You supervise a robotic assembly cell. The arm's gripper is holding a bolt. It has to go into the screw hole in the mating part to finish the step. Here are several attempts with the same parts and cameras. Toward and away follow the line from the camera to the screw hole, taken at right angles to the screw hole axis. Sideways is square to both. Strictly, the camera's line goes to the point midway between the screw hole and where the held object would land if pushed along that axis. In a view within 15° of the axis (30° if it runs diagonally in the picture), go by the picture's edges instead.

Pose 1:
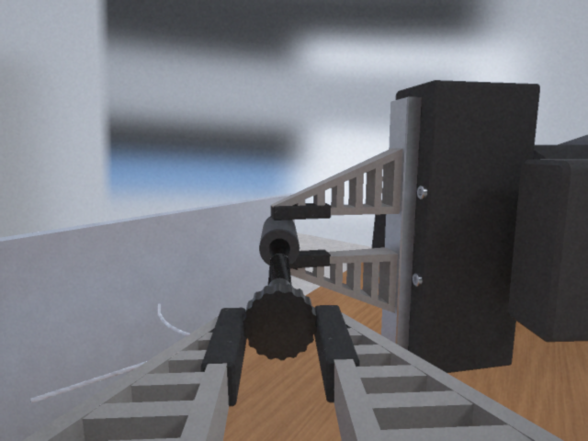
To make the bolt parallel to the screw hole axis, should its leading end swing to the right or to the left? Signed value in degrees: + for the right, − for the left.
0.0
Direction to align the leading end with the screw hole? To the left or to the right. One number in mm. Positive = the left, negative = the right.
0.0
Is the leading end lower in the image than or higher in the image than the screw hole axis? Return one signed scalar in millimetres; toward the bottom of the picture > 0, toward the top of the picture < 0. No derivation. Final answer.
0.0
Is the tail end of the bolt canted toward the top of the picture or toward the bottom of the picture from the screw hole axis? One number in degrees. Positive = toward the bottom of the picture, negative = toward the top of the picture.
0.0
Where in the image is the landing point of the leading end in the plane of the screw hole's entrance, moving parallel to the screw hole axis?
(279,248)

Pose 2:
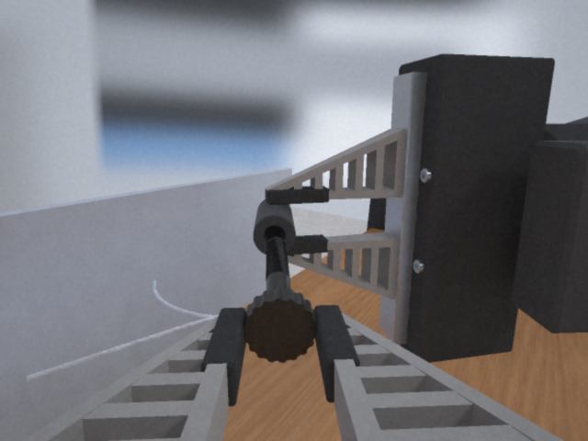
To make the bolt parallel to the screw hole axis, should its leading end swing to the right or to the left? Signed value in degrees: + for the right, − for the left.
0.7
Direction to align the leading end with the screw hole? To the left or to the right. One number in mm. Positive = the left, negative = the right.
0.5
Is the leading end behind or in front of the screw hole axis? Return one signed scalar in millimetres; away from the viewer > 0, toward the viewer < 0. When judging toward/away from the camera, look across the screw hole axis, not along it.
-0.1
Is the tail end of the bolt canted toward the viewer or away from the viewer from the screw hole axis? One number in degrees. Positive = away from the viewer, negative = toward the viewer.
4.5
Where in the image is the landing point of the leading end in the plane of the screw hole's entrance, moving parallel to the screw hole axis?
(276,236)

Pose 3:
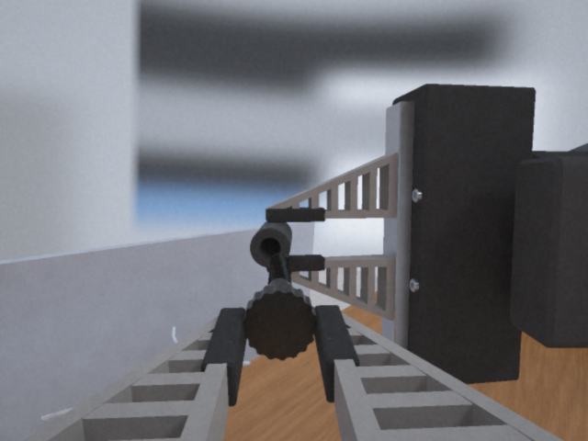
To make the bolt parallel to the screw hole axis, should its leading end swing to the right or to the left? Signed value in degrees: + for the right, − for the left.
3.1
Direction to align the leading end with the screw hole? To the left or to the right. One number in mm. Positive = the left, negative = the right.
4.1
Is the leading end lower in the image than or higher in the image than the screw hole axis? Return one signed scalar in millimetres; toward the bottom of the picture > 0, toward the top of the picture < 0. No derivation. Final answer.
1.4
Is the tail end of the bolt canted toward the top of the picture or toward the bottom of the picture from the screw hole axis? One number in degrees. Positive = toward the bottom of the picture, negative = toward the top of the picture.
4.3
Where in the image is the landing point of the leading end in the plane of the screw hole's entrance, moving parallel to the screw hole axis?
(282,252)

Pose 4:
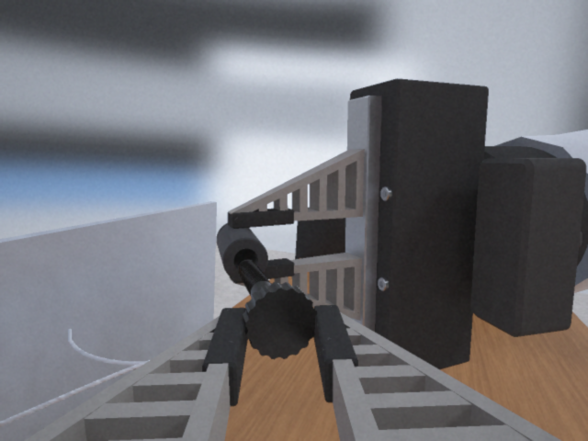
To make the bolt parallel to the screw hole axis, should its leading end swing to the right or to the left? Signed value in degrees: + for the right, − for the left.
1.8
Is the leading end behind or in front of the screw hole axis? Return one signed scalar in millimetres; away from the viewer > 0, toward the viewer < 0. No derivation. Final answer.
1.9
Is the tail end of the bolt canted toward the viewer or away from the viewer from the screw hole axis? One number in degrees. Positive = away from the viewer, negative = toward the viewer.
-0.8
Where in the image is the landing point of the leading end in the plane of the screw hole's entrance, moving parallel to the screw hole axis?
(246,266)

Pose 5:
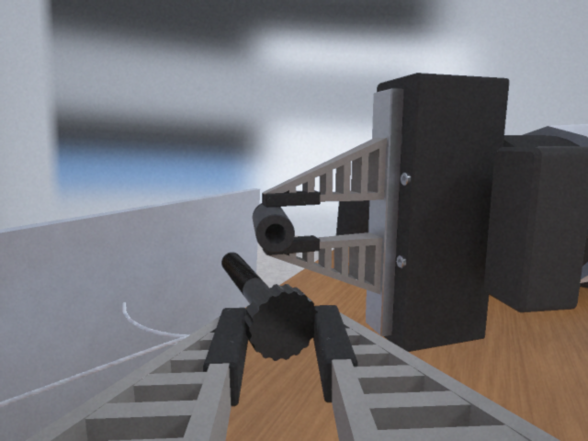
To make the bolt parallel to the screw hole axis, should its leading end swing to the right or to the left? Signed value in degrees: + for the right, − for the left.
14.5
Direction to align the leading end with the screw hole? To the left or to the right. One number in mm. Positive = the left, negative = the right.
-15.0
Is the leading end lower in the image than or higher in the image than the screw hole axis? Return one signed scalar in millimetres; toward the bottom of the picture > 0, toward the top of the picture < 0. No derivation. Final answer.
2.6
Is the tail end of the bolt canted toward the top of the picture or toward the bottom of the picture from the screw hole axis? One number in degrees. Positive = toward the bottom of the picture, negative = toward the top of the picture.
1.4
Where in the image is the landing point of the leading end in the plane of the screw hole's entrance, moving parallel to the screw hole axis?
(232,242)

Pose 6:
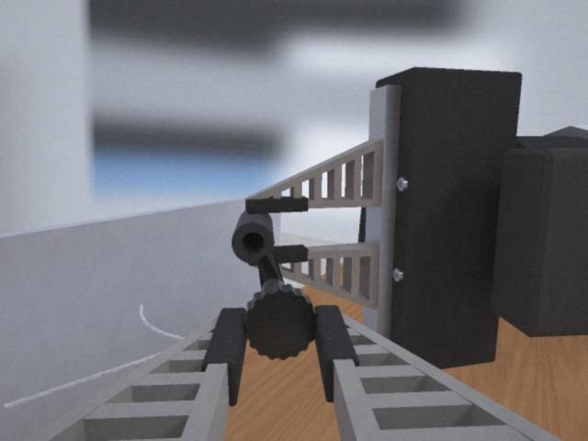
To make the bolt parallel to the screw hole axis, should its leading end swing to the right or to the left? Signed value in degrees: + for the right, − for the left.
3.1
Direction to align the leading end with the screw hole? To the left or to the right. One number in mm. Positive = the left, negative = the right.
4.6
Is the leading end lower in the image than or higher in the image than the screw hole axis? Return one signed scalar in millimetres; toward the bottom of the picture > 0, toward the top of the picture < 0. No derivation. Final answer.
3.8
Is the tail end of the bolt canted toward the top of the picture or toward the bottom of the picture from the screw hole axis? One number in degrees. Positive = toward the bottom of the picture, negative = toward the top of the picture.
-0.5
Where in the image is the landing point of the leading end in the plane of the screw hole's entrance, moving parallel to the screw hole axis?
(267,254)

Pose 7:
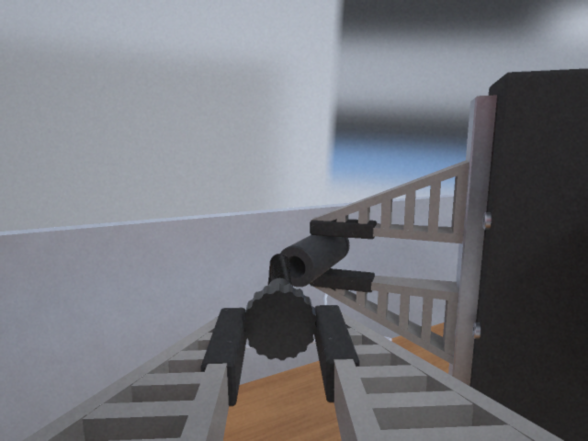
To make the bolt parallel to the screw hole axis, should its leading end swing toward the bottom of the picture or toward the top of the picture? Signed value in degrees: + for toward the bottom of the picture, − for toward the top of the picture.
15.0
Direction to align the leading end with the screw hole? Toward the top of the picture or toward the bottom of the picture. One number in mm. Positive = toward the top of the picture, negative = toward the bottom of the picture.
-3.6
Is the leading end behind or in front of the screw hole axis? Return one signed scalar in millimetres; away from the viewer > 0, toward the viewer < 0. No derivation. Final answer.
-2.2
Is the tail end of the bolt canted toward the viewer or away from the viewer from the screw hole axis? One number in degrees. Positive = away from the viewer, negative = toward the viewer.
-26.1
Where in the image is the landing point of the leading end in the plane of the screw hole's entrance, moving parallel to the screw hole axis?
(294,254)

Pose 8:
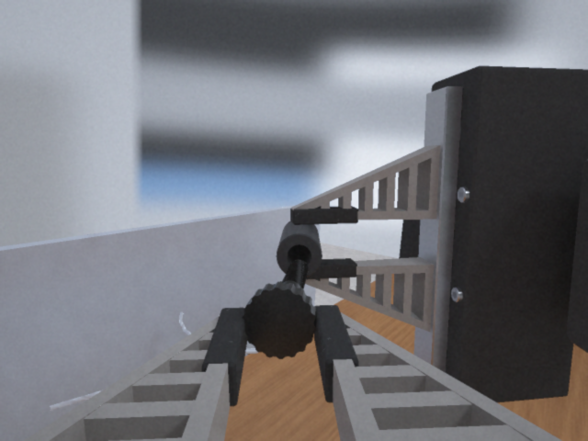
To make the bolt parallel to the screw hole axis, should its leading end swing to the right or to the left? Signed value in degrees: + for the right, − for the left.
-4.3
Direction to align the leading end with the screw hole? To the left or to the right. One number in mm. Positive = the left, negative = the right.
-0.1
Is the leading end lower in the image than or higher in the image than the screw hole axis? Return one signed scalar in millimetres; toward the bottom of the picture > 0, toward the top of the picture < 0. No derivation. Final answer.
3.7
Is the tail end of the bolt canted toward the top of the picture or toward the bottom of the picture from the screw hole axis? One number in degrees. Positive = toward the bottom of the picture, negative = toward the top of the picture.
-1.7
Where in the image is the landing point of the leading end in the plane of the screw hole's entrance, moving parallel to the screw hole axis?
(298,268)
